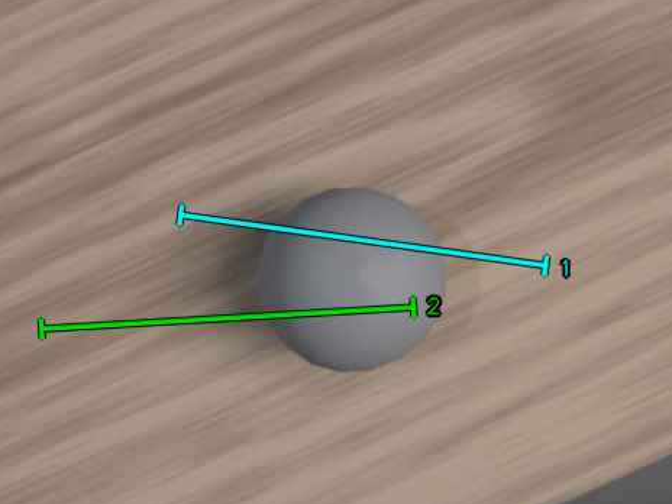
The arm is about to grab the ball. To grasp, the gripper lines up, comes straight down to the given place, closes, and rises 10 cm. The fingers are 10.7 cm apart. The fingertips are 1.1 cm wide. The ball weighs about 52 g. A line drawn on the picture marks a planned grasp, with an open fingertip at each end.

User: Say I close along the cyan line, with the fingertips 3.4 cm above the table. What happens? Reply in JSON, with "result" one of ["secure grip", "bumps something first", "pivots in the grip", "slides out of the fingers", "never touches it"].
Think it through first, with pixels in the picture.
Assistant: Open fingertips: (180, 215) and (545, 265)
Way in: clear.
The fingers overlap it by 2.0 cm from their tips.
Width at the pads: 5.1 cm
Once gripped, the pads press on it about 15° from head-on.
Weight: about 52 g
Center of mass: (349, 279), 1.1 cm horizontally from the middle of where it's gripped
The pads can hold that.
Answer: {"result": "secure grip"}
